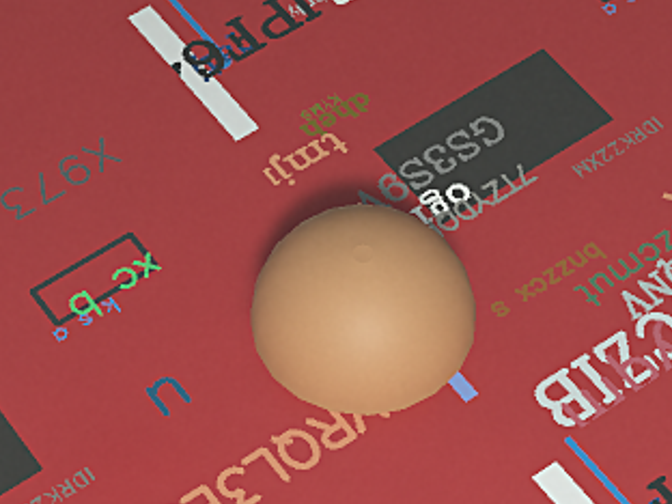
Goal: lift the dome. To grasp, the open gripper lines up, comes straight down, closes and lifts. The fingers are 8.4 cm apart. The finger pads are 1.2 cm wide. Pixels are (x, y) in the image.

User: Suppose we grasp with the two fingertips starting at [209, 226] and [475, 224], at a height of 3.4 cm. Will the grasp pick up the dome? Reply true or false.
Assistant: false
